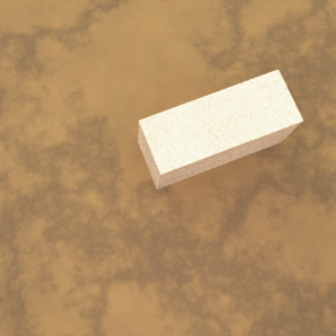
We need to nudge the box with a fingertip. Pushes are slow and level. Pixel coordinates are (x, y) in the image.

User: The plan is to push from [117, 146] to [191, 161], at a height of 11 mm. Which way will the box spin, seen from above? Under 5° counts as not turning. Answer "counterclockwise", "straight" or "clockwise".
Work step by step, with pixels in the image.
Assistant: In the image, it goes mostly right.
The center of mass is at [214, 132]. Projected to the push's height, it's at [212, 137].
The push's line passes below the center of mass.
Pushing right, below the center of mass, turns it counterclockwise.
Answer: counterclockwise
